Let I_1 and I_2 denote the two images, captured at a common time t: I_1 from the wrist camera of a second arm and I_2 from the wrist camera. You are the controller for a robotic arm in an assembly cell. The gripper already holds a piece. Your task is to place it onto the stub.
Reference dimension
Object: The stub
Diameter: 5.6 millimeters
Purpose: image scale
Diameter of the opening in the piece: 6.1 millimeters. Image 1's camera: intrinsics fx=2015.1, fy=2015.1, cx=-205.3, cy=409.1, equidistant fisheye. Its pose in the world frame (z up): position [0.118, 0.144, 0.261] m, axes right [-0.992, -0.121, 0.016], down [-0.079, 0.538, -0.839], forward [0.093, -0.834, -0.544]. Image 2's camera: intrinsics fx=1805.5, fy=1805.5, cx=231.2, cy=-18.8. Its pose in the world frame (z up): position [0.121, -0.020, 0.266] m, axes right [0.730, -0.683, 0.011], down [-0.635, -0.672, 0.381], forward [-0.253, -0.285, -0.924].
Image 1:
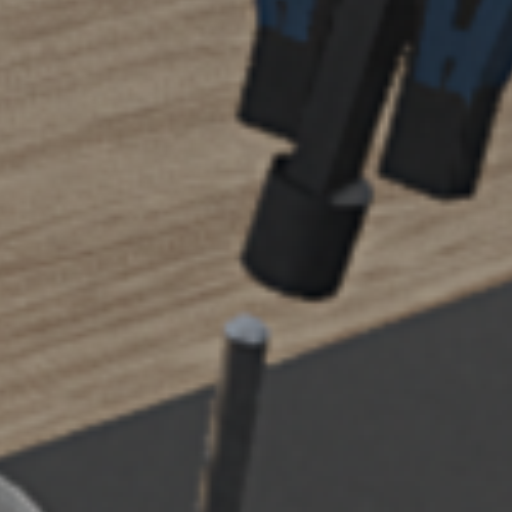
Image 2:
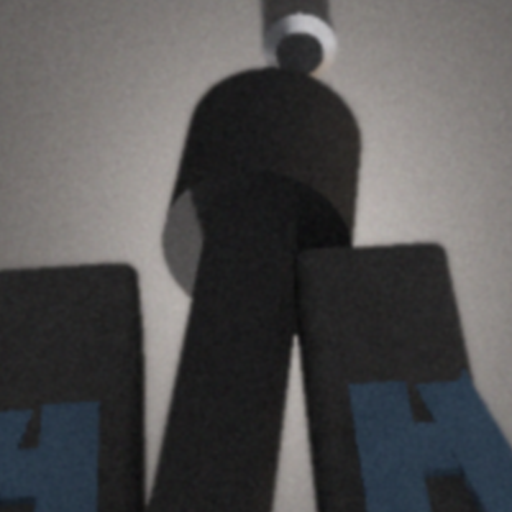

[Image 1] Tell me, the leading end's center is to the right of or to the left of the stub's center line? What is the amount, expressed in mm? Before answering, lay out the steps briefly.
Leading end at (289,273), stub at (248,323)
Gap along the axis ≈ 6.4 mm
Pushed straight on, it lands at (282,319)
Its miss has a component of 32.8 px to the right
Scale that way ≈ 8.22 px/mm
Offset = 32.8 / 8.22 = 4.0 mm
Answer: 4.0 mm right

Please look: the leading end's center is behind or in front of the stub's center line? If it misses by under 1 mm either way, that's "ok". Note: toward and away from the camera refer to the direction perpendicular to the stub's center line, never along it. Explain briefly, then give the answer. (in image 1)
Image 1: leading end at (289,273), stub at (248,323)
Image 2: leading end at (274,139), stub at (299,53)
Let g be the gap along the axis, d the offset away from image 1's camera, and s the offset to the right in image 1
s ≈ 4.0 mm
In image 1 it looks 6.6 mm out along the axis: 0.87 g + 0.49 d = 6.6
In image 2 it looks 6.1 mm out along the axis: 0.42 g + 0.8 d + 0.42 s = 6.1
Solving: g = 6.4 mm, d = 2.2 mm
Answer: behind

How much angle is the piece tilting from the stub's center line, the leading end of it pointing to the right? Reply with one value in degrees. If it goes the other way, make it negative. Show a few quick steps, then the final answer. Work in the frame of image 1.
Leading end at (289,273)
30 mm back along its center line: (365,50)
If it were straight, that would be at (323,42)
The difference has a component of 42.4 px to the right
At about 8.78 px/mm, that's 42.4 / 8.78 = 4.8 mm
Its rear end leans asin(4.8 / 30) = 9° that way, so its leading end points to the left
Answer: -9
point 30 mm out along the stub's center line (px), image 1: (281,95)
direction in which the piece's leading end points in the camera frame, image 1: [-0.18, 0.81, 0.56]
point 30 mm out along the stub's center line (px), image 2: (322,261)
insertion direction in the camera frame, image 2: [-0.01, -0.38, 0.92]
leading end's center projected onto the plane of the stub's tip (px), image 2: (271,101)
